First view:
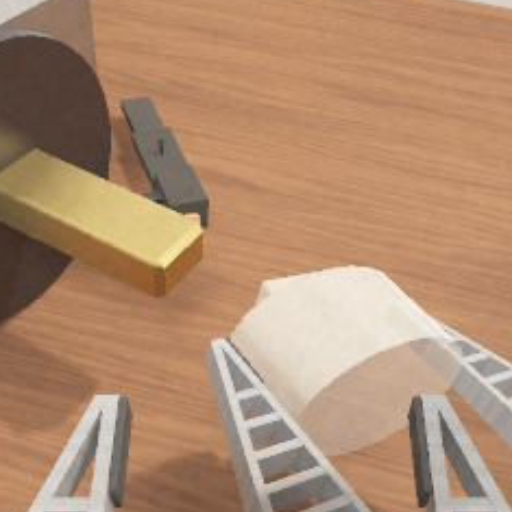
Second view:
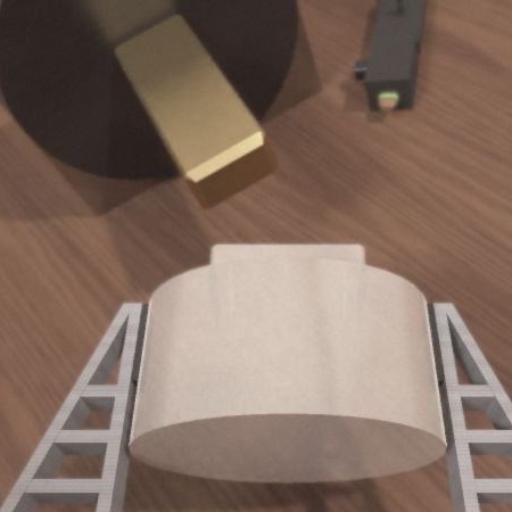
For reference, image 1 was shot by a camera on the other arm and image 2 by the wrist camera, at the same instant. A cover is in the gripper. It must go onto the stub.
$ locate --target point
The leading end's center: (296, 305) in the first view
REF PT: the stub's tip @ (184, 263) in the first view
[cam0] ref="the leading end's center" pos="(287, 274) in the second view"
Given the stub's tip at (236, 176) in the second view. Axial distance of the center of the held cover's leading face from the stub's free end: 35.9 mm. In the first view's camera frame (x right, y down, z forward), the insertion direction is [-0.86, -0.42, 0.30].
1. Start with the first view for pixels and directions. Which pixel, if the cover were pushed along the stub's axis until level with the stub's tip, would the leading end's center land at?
(179, 251)

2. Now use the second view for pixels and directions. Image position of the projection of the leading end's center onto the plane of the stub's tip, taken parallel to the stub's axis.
(220, 165)

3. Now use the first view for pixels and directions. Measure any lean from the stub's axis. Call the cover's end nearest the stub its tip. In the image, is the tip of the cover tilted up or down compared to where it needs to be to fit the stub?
up

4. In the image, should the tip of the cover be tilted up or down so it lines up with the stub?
down

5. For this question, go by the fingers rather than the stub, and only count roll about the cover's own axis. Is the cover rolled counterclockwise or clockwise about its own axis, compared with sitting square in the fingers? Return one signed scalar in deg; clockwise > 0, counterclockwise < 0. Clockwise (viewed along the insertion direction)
0

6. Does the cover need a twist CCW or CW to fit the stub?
It needs a 15° twist CCW.

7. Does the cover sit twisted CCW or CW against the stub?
It sits twisted 15° CW.

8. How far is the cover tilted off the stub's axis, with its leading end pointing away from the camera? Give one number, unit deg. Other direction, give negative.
+19

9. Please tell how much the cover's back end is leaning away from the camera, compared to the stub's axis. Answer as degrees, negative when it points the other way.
-19

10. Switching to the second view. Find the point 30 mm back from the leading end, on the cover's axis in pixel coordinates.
(287, 422)

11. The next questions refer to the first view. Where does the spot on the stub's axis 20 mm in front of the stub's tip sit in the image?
(246, 292)

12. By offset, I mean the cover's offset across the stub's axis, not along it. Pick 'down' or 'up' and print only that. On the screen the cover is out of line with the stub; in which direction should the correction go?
down

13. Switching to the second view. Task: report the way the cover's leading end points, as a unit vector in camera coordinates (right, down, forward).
[0.00, -0.83, 0.56]

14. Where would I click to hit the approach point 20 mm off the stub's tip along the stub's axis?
(271, 232)

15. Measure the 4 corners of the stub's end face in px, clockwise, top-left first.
(195, 182), (262, 143), (274, 172), (211, 208)

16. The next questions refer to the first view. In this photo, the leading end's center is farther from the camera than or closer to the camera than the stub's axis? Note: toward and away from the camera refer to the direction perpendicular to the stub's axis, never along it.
closer

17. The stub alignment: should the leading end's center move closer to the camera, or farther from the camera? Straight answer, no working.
farther

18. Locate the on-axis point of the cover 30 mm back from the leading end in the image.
(368, 383)
